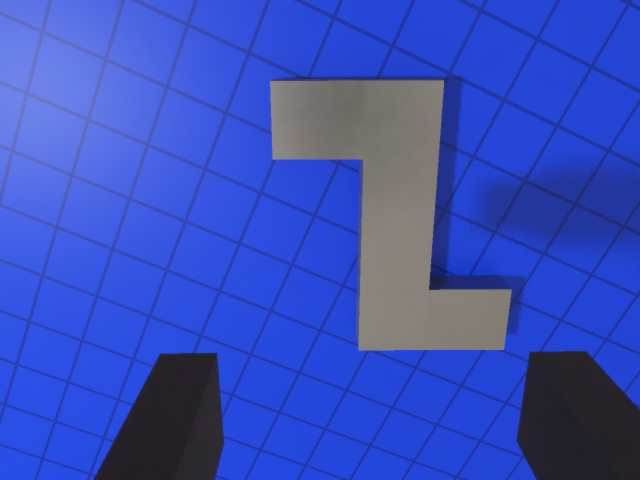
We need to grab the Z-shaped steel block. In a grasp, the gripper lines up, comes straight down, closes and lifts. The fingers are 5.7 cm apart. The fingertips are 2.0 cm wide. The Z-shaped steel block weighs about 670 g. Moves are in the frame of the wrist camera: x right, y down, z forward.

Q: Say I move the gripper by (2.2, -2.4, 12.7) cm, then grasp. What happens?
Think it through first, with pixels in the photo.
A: Open fingertips: (327, 251) and (458, 251)
Their height above the table: 0.7 cm
Way in: clear.
The fingers overlap it by 0.8 cm from their tips.
Width at the pads: 2.9 cm
Once gripped, the pads press on it head-on.
Weight: about 670 g
Center of mass: (394, 221), 1.4 cm horizontally from the middle of where it's gripped
The pads can hold that.
Answer: It's held firmly, and lifts cleanly.

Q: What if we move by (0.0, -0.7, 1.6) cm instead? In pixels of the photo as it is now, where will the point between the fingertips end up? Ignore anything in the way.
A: (364, 339)

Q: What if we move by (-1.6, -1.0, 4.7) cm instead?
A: (296, 309)

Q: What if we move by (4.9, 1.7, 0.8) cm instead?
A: (603, 464)
